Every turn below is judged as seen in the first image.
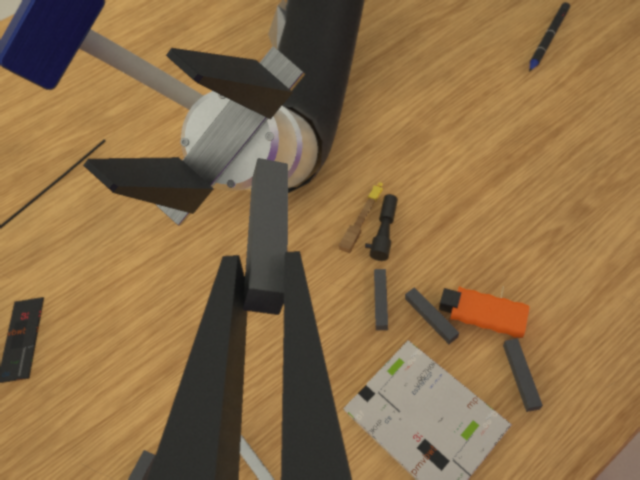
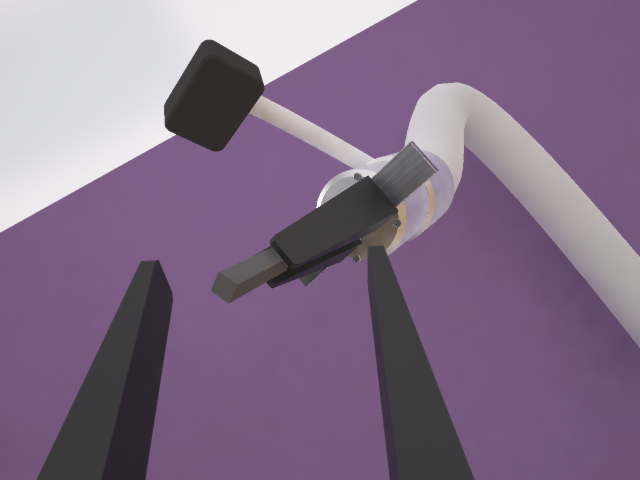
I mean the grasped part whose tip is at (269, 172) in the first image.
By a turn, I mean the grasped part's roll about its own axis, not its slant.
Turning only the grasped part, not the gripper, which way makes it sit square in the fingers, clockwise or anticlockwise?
Anticlockwise
